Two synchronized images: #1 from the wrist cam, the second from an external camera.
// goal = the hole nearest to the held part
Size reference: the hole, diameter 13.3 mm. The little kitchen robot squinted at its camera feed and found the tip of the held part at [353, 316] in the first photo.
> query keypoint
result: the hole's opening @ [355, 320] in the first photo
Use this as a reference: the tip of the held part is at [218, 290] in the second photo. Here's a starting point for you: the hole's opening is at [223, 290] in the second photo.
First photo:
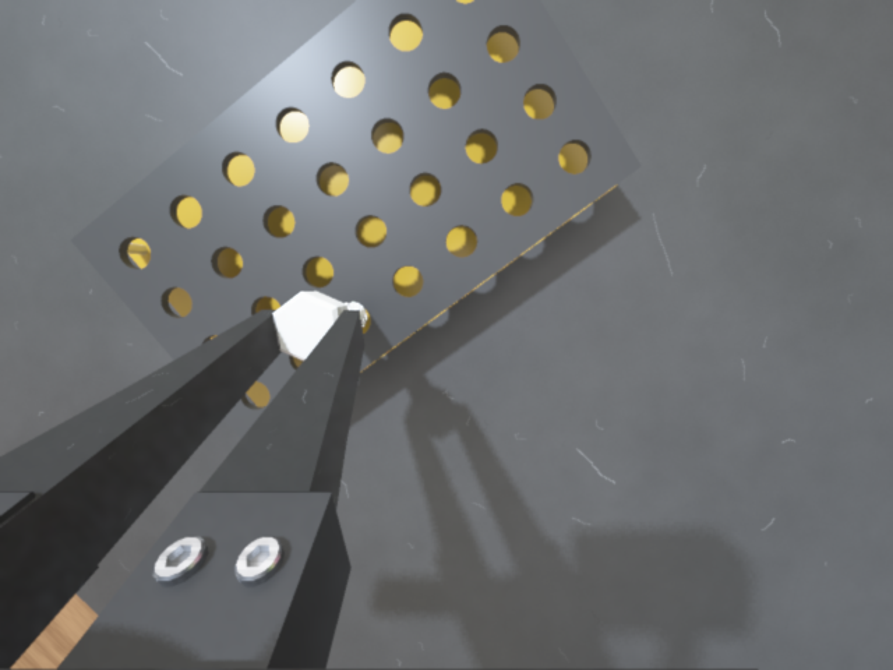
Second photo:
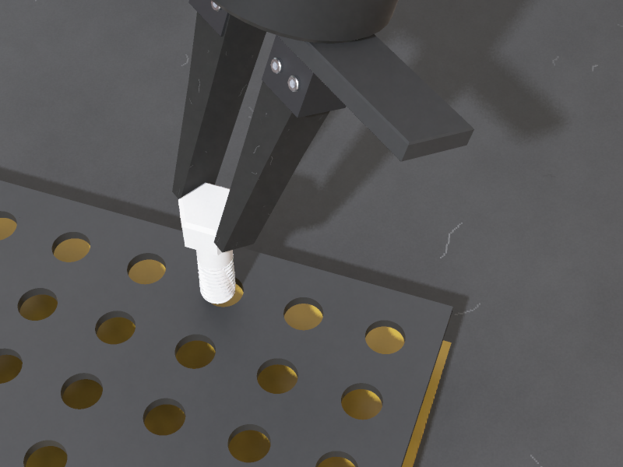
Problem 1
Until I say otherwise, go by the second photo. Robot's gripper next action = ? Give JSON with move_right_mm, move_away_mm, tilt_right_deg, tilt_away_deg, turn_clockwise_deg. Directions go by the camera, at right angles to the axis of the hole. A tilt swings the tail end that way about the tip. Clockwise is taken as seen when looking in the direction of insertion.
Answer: {"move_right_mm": 1.9, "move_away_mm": 1.1, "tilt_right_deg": 0, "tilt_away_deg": 0, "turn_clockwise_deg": 0}
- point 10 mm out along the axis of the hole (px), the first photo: [347, 323]
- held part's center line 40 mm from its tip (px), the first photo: [313, 327]
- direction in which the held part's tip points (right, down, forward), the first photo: [0.00, -0.13, 0.99]
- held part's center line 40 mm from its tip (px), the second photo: [211, 216]
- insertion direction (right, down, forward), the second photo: [-0.01, 0.61, 0.79]
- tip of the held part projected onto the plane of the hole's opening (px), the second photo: [218, 293]
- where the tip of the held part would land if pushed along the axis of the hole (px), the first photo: [354, 315]
